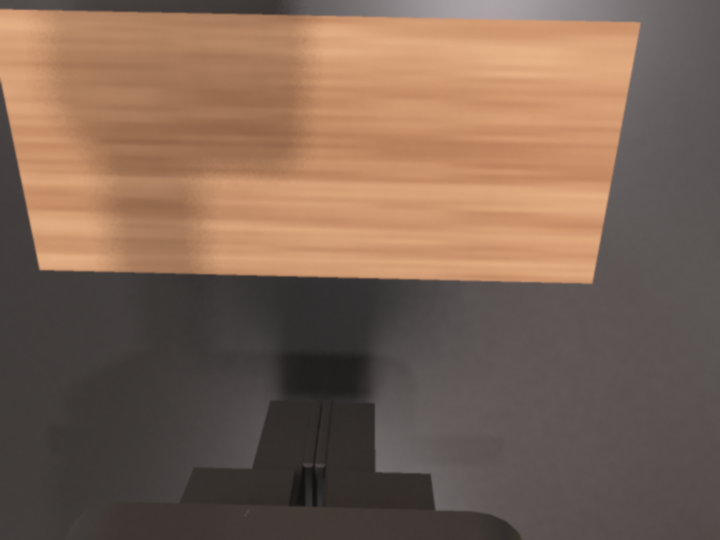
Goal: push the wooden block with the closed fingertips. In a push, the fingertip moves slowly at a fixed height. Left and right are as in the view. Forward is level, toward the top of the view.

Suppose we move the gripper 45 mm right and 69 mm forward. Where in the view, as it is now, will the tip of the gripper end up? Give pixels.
[531, 169]

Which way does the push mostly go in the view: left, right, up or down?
up

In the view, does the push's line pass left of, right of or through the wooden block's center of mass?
Right of it

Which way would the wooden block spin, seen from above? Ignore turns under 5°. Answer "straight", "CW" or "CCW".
CCW

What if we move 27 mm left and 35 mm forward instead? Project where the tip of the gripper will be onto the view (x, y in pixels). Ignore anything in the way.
[201, 313]

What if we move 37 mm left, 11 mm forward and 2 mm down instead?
[177, 393]
